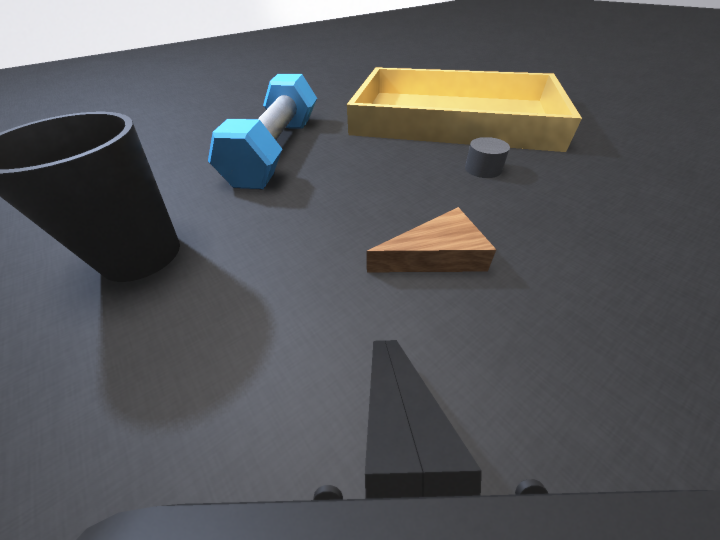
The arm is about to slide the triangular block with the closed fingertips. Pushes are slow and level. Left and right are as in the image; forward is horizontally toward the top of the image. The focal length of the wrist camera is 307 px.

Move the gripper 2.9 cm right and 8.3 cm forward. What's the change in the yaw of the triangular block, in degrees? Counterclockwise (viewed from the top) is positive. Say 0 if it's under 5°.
-35
